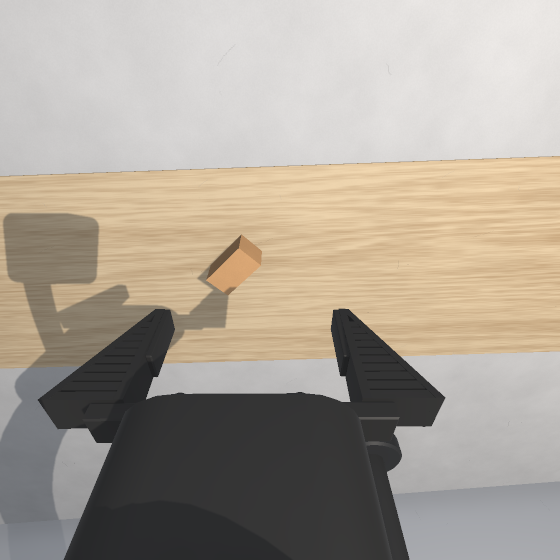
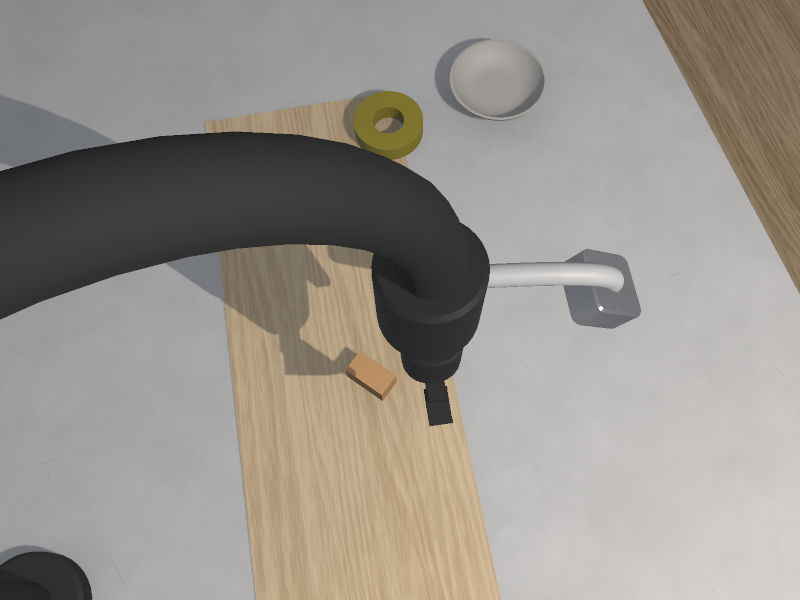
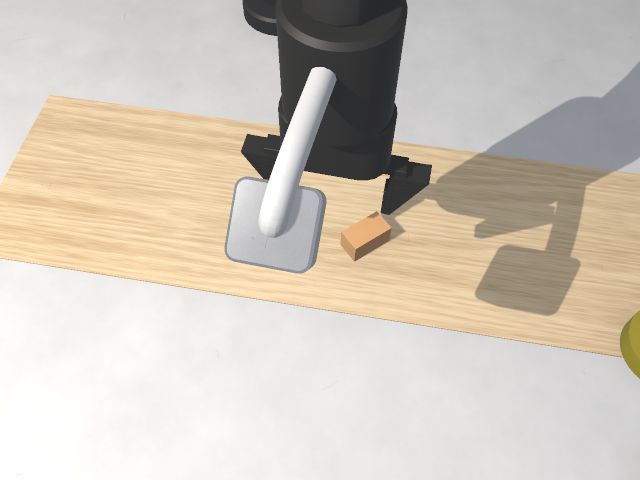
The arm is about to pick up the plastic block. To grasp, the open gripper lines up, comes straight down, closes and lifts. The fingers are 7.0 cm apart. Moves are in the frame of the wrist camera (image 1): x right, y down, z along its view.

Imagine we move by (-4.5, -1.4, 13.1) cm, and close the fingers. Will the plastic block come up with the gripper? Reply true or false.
false
